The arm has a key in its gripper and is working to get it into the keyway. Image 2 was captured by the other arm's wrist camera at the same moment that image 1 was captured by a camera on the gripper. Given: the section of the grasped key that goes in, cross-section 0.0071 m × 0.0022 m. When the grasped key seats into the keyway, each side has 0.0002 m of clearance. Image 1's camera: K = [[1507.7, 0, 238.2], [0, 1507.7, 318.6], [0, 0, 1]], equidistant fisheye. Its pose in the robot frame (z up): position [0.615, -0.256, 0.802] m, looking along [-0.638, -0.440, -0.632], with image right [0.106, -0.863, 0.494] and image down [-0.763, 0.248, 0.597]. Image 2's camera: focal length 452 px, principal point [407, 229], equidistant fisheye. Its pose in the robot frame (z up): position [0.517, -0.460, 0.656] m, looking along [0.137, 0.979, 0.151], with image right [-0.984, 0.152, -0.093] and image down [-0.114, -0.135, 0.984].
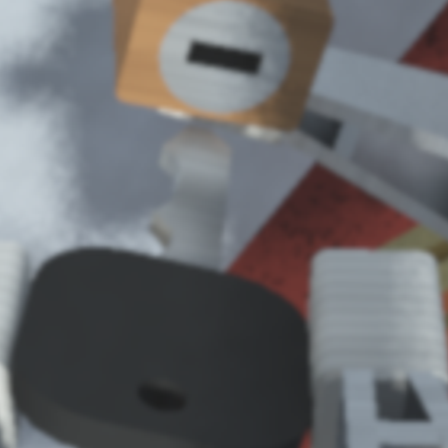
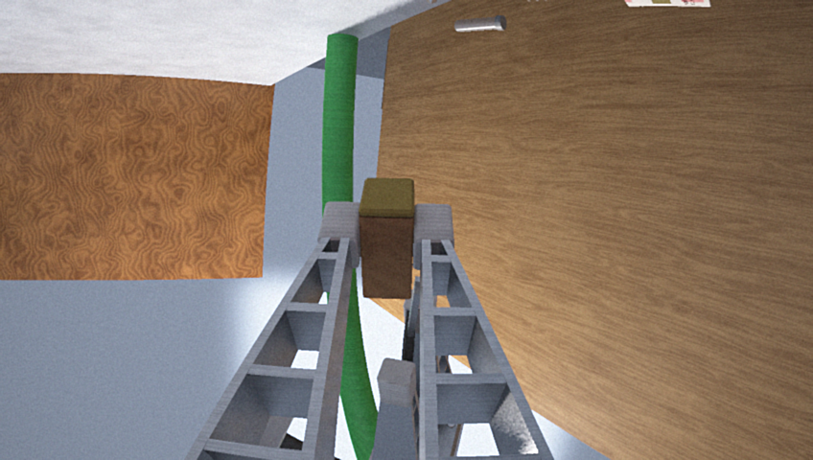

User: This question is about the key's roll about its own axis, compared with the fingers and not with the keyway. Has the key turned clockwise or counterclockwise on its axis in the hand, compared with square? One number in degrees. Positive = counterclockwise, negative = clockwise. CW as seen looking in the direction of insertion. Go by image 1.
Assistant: -13
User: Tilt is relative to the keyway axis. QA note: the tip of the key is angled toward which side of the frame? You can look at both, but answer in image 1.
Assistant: Right
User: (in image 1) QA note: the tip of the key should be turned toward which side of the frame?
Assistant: Left
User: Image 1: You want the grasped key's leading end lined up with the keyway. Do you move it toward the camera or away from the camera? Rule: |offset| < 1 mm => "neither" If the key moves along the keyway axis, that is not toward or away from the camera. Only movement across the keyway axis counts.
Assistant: Toward
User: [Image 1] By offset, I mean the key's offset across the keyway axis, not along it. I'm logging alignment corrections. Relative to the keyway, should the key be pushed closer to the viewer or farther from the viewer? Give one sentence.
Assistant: It should be pushed closer to the viewer.
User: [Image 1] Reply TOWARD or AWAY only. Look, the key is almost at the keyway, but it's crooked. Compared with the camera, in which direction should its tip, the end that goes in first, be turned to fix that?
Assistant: TOWARD
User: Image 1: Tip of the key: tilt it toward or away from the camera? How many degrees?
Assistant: Toward, 7°
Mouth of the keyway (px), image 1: [224, 57]
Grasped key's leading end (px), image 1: [197, 136]
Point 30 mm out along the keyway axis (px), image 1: [253, 240]
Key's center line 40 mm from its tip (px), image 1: [164, 366]
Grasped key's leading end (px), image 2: [418, 278]
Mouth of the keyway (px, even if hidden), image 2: [388, 278]
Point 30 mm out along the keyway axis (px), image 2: [388, 343]
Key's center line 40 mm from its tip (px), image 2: [407, 348]
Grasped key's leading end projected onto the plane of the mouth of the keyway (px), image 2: [418, 278]
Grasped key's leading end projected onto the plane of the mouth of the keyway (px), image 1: [196, 134]
